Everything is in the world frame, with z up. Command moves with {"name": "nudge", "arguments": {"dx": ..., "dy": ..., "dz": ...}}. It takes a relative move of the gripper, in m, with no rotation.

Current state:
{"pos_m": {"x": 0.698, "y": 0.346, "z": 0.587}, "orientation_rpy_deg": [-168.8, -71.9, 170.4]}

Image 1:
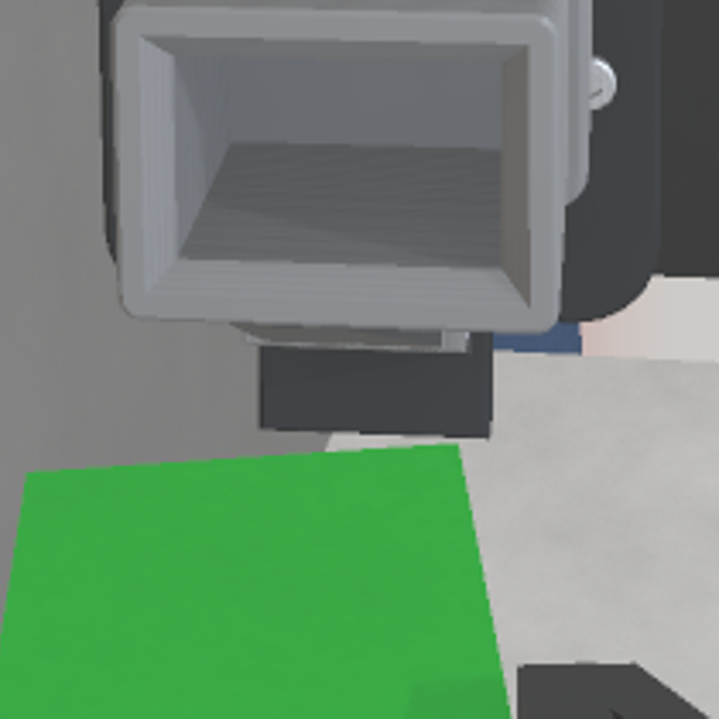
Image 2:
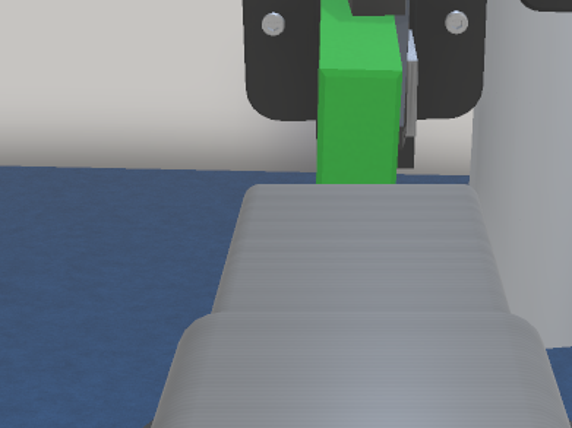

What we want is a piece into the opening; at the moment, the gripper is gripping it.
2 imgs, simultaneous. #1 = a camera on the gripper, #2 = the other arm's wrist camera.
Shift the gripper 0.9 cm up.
{"name": "nudge", "arguments": {"dx": 0.000, "dy": 0.000, "dz": 0.009}}
